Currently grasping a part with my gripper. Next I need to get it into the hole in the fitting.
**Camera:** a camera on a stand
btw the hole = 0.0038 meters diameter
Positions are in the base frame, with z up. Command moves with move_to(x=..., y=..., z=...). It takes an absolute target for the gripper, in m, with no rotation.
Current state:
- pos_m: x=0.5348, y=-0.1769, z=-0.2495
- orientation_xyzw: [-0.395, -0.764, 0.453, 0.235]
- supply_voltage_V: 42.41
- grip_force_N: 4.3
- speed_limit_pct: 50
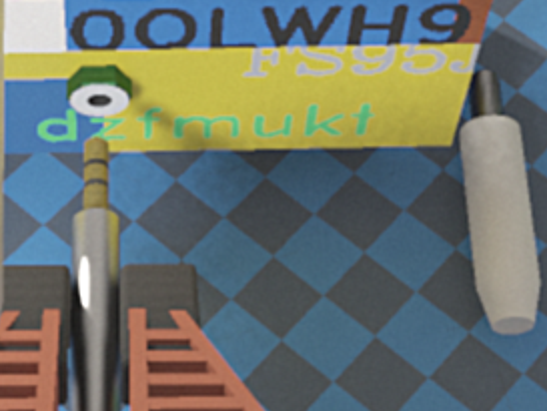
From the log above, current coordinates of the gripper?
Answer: x=0.5348, y=-0.1769, z=-0.2495
